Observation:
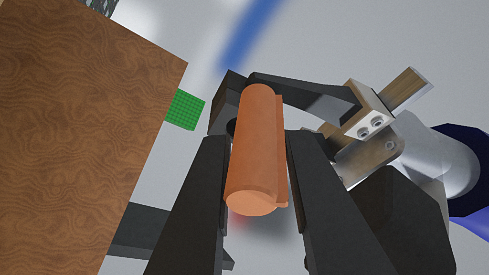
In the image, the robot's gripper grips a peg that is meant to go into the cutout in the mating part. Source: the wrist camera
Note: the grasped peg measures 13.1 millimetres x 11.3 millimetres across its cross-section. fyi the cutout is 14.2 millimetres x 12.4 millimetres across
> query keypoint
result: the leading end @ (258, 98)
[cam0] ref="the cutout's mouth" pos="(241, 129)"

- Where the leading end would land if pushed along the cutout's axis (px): (257, 88)
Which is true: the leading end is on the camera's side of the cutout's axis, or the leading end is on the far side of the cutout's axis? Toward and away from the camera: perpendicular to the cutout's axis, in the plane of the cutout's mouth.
Camera's side
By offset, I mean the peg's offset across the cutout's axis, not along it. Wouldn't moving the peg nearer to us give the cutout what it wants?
No
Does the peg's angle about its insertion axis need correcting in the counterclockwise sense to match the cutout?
No.
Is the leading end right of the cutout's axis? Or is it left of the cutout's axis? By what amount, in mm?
6.4 mm right
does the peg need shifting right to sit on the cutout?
no
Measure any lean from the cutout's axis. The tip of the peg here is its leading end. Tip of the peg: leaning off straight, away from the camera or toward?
Away
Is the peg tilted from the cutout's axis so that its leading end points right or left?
Right
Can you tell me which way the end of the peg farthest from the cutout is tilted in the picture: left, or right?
Left
